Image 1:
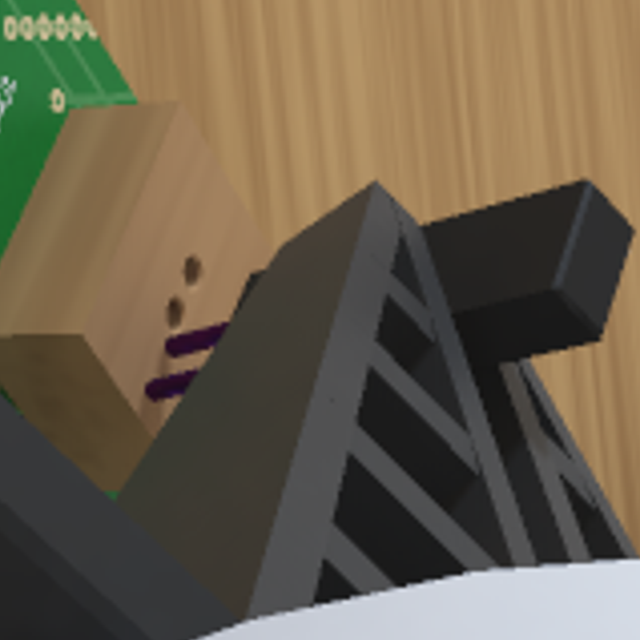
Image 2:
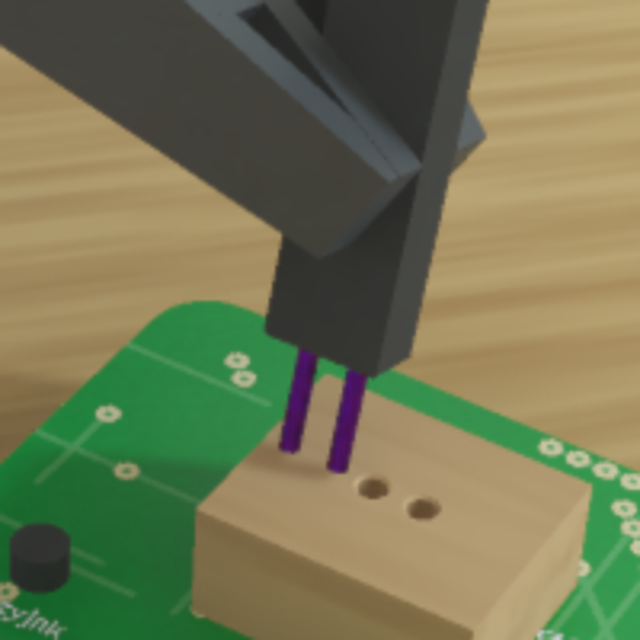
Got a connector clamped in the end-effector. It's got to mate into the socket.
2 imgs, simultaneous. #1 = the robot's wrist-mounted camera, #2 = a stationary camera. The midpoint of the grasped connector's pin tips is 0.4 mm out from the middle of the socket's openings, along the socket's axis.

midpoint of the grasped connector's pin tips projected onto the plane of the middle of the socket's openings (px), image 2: (312, 463)
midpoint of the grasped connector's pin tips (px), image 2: (313, 458)
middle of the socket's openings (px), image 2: (397, 496)
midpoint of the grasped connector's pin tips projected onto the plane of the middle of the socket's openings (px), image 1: (157, 369)
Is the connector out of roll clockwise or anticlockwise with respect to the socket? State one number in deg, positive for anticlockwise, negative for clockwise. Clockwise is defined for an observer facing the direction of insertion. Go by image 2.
-1
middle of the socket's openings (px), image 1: (184, 293)
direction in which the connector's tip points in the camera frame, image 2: [-0.22, 0.88, 0.42]
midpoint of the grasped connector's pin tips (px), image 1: (162, 369)
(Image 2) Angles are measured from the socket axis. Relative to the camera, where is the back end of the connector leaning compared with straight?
Away from the camera
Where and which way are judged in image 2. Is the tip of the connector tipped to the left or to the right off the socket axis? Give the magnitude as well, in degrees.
left, 6°
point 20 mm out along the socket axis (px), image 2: (423, 239)
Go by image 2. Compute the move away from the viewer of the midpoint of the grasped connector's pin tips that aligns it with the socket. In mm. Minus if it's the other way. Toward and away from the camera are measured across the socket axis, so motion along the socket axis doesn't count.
-2.4
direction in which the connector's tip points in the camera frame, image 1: [-0.67, 0.30, 0.68]
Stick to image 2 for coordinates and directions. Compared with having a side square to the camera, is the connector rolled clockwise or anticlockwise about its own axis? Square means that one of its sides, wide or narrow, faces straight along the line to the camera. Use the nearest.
clockwise
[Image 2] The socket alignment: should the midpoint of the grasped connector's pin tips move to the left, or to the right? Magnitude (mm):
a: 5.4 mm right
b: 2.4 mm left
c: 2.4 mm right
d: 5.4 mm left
a
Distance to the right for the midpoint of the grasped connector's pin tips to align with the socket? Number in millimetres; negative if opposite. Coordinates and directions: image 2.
5.4
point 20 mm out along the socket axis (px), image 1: (467, 285)
